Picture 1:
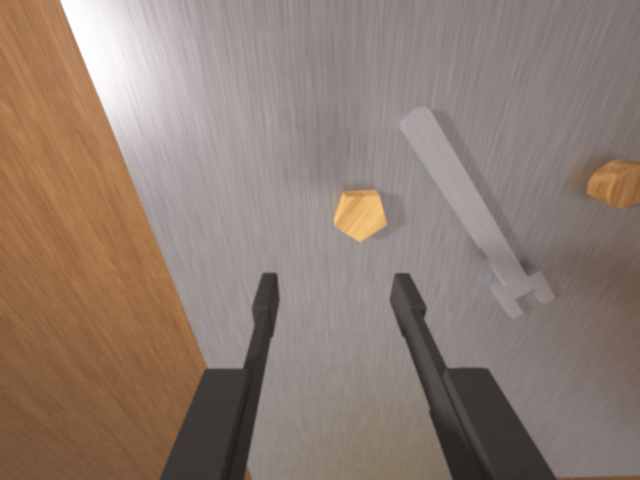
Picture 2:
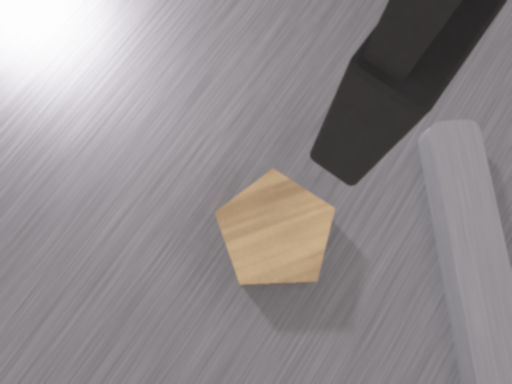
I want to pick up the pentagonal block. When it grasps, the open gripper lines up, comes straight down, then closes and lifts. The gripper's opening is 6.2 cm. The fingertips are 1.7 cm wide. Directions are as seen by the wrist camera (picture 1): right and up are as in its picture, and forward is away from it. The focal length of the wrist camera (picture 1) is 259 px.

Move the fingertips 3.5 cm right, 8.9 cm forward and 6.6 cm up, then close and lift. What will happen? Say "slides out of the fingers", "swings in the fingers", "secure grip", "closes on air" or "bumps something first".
secure grip

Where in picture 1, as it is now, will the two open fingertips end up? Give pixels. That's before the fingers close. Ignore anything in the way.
(334, 195) and (403, 195)

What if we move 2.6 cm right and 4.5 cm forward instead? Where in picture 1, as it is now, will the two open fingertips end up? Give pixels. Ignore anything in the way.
(324, 275) and (409, 275)

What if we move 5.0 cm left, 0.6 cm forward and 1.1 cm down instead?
(193, 304) and (302, 304)
